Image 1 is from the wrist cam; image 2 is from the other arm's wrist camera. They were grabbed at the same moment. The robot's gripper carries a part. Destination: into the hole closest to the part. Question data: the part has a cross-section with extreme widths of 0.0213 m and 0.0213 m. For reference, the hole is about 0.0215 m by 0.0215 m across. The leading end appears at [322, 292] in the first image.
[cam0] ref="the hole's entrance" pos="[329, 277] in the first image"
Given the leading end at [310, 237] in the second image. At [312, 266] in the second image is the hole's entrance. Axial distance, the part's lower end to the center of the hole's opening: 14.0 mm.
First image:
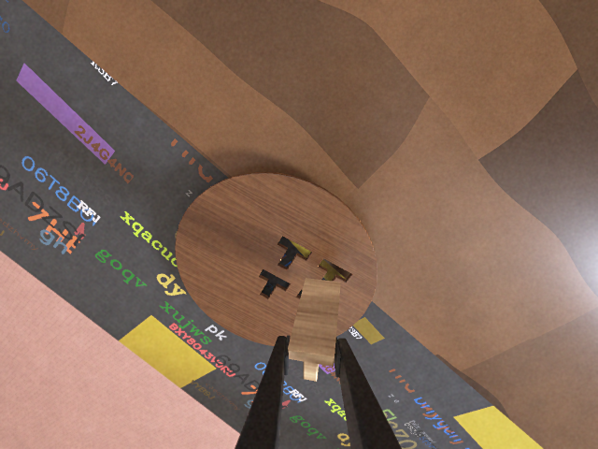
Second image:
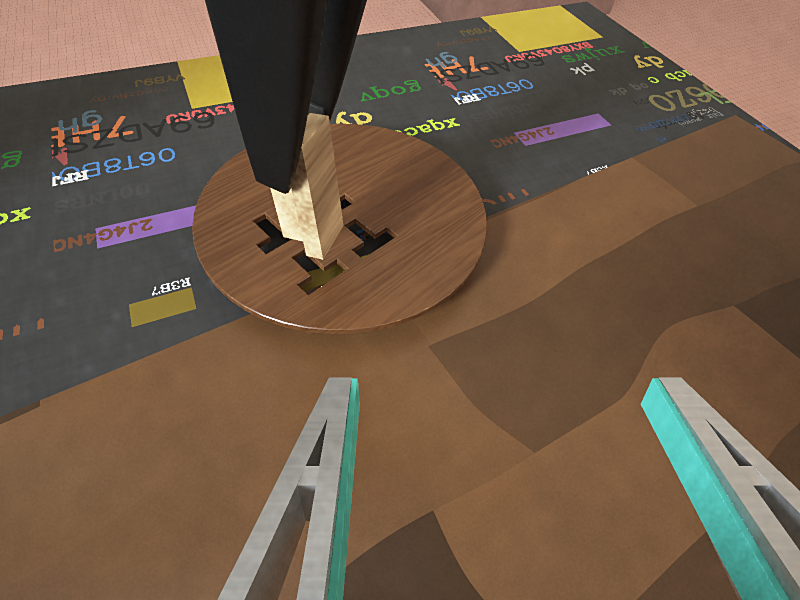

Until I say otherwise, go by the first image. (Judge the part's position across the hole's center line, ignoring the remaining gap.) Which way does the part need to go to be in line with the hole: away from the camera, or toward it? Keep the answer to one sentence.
It needs to go toward the camera.

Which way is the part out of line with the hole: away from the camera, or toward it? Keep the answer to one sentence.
It is out of line away from the camera.

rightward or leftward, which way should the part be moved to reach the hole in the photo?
rightward

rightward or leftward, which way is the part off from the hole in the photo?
leftward

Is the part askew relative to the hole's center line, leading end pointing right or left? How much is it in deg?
right, 2°

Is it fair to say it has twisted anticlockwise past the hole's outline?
Yes

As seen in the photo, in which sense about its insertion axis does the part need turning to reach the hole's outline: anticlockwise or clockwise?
clockwise

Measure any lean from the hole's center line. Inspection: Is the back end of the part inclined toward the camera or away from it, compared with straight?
The back end is inclined 5° away from the camera.
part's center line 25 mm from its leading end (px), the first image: [317, 324]
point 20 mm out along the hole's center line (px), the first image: [327, 297]
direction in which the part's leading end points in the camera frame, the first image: [0.19, -0.51, 0.84]
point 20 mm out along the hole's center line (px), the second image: [308, 234]
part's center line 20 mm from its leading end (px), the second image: [302, 199]
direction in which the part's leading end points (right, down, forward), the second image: [0.01, 0.64, 0.76]
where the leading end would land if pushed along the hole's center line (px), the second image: [313, 259]
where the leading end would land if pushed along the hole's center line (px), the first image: [323, 279]
